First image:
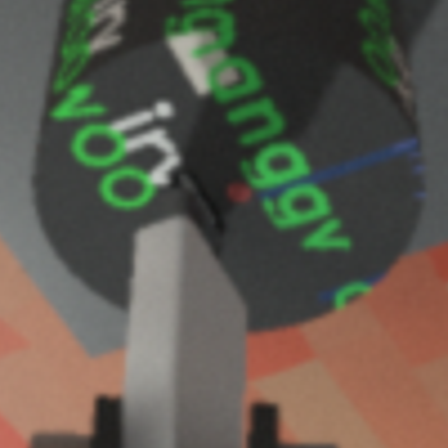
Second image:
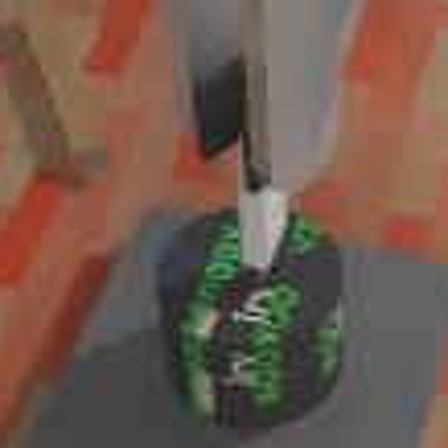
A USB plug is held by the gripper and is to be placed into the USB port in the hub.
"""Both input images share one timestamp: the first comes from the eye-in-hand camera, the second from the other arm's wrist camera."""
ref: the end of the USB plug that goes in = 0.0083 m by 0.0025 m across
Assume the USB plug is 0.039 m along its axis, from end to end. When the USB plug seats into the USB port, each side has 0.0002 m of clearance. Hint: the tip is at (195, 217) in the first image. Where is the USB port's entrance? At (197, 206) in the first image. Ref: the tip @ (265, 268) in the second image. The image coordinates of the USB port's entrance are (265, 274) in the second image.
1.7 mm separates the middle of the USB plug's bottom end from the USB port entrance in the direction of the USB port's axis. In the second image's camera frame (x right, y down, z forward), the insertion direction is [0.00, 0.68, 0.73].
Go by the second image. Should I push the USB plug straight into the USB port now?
Yes. It's lined up and straight, so guide it straight in.

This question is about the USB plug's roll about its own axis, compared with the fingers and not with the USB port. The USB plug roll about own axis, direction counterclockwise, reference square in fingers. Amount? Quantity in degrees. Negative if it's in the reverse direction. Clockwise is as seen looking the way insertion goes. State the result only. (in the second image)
+27.9

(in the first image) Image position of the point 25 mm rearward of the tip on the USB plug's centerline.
(185, 423)

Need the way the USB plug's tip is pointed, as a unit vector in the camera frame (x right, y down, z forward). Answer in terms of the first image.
[0.00, -0.75, 0.66]

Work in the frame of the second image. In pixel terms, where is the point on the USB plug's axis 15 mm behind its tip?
(263, 213)

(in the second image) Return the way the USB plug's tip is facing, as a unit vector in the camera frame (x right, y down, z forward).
[0.00, 0.68, 0.73]

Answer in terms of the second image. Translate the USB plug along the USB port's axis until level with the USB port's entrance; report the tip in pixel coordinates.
(265, 274)

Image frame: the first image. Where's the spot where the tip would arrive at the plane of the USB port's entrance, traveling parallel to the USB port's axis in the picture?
(196, 206)
